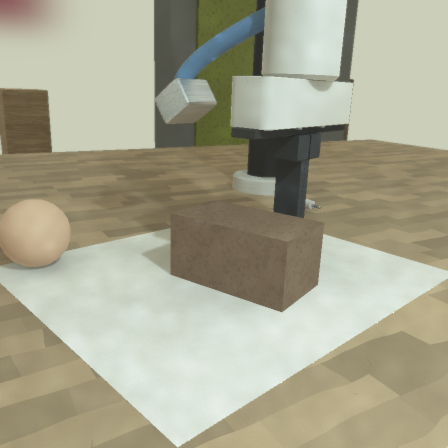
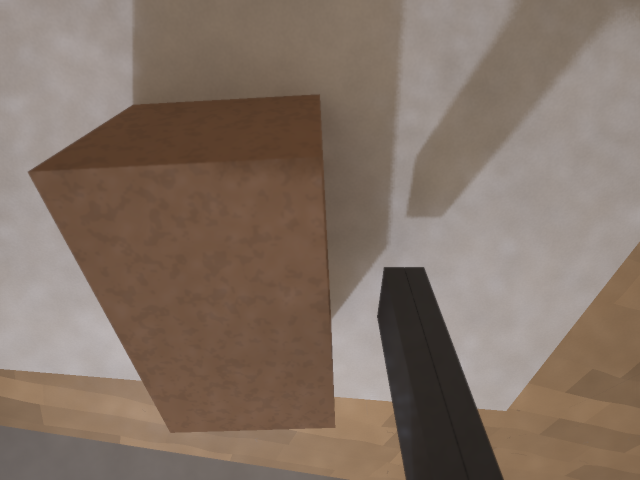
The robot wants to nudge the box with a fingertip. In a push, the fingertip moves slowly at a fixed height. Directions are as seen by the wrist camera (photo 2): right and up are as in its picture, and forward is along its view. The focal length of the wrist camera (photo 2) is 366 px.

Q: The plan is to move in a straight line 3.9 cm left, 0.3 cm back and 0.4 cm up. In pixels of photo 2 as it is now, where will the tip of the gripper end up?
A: (273, 281)

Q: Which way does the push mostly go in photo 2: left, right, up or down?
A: left

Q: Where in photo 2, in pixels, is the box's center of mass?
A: (239, 275)

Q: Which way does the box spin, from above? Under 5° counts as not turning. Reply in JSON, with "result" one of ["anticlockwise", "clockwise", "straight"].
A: {"result": "straight"}

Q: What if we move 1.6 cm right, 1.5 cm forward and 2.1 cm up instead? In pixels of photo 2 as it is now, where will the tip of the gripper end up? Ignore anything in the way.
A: (434, 227)

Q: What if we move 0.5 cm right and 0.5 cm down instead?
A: (415, 307)

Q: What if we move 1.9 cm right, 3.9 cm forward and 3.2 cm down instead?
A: (423, 354)

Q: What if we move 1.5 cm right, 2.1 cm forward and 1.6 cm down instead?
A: (426, 325)

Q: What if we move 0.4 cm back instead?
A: (401, 293)
